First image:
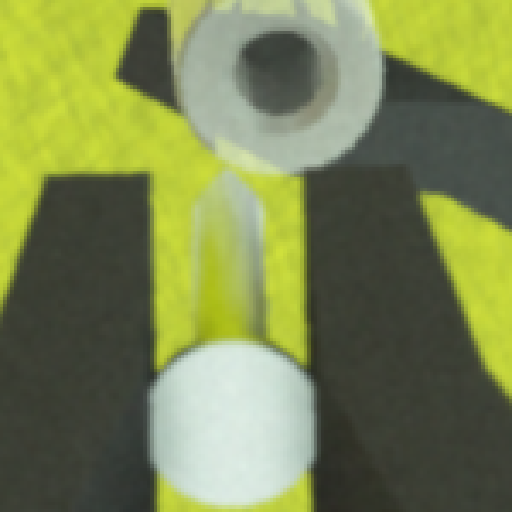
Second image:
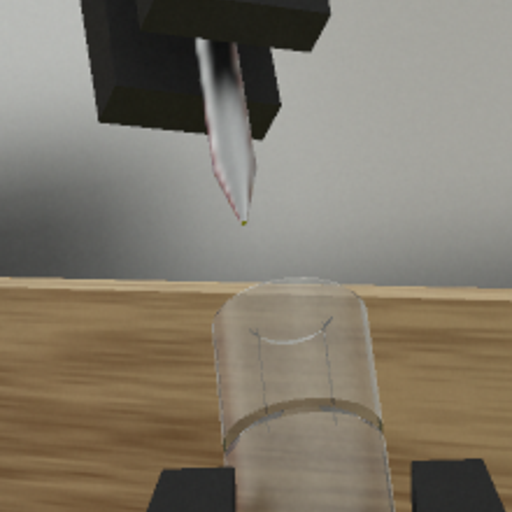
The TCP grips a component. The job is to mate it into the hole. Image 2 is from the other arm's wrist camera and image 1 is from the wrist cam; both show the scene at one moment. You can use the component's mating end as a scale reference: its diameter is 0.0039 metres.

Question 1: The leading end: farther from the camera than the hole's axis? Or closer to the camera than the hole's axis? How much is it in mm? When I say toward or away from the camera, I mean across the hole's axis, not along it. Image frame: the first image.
1.2 mm farther
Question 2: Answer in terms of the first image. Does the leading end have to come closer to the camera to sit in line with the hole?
Yes
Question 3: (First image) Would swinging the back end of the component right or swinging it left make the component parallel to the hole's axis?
Right
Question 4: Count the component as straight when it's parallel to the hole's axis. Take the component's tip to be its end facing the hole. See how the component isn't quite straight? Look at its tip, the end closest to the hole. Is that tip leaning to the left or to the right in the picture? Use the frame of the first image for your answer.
Right
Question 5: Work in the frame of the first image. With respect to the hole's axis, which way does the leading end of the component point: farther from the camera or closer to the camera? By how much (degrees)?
2 degrees closer
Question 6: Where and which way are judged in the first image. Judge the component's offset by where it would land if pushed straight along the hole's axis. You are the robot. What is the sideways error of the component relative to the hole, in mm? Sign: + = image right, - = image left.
-3.9 mm
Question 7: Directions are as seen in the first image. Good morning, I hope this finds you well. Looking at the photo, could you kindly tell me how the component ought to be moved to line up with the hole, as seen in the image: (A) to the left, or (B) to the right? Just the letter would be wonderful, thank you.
B
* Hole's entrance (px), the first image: (279, 77)
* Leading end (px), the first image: (227, 174)
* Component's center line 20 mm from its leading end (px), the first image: (230, 326)
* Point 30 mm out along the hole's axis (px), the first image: (312, 267)
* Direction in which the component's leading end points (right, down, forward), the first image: [-0.03, -0.23, 0.97]
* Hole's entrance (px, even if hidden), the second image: (289, 317)
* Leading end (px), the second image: (243, 223)
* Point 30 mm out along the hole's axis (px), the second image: (256, 39)
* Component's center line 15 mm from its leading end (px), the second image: (222, 91)
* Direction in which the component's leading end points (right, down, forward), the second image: [0.18, 0.78, -0.60]
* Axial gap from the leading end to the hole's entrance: 11.8 mm
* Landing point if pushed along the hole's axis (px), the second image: (255, 338)
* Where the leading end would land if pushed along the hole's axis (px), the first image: (219, 105)
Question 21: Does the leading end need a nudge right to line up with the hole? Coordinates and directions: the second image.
Yes
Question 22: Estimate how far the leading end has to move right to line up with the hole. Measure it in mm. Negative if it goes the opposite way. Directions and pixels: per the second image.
3.0
